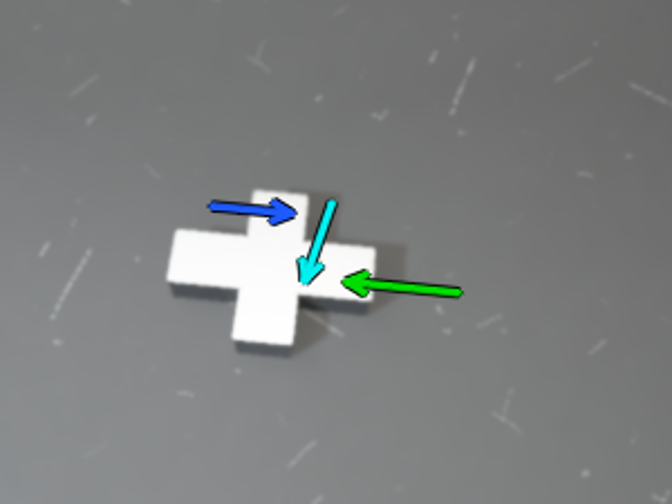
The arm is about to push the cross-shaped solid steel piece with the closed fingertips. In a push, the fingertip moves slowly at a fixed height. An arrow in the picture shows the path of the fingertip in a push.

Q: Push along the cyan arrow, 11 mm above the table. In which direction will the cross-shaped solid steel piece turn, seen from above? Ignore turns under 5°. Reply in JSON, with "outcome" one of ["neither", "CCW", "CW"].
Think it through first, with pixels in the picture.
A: The push goes from (331, 203) to (305, 280).
In the picture, it goes mostly down.
The center of mass is at (272, 273).
The push's line passes right of the center of mass.
Pushing down, right of the center of mass, turns it clockwise.
Answer: {"outcome": "CW"}
